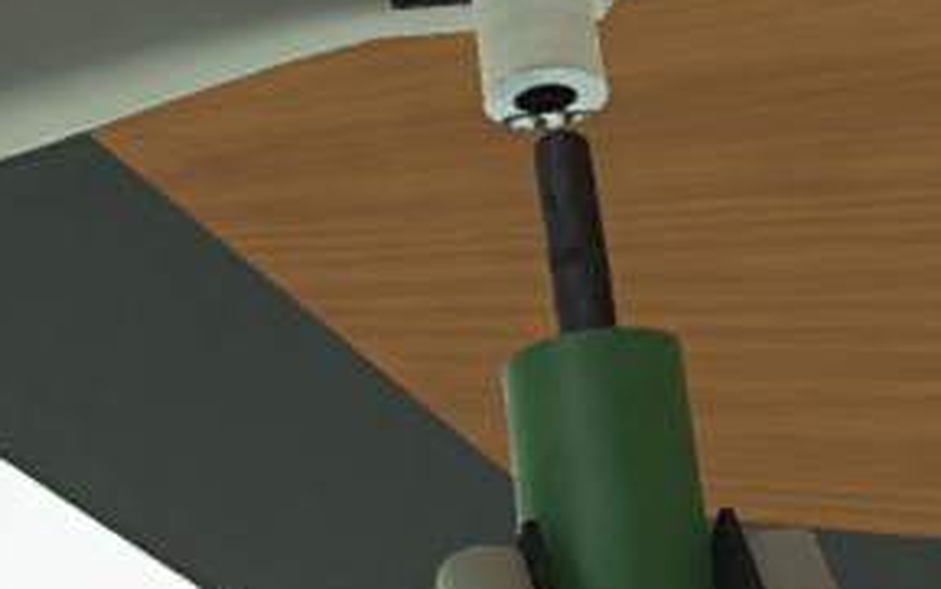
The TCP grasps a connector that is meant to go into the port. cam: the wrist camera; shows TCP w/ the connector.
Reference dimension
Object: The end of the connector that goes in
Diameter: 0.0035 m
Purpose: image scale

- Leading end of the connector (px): (559,138)
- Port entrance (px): (546,98)
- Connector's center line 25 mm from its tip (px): (615,547)
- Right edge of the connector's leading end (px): (579,135)
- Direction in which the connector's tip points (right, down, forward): [-0.02, -0.92, 0.39]
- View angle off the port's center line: 63 degrees
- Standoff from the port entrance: 4 mm
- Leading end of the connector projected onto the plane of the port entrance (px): (552,85)
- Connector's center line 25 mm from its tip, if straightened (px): (604,548)
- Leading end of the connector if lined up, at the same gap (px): (553,150)

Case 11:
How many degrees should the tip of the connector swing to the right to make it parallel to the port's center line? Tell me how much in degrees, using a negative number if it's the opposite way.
1

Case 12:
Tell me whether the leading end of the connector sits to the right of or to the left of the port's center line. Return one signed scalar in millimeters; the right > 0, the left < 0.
0

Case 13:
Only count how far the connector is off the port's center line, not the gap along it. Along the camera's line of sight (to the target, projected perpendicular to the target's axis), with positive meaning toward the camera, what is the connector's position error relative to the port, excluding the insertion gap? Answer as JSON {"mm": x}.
{"mm": 2}

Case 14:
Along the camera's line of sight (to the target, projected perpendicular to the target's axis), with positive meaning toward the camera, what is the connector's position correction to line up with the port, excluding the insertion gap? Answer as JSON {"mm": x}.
{"mm": -2}
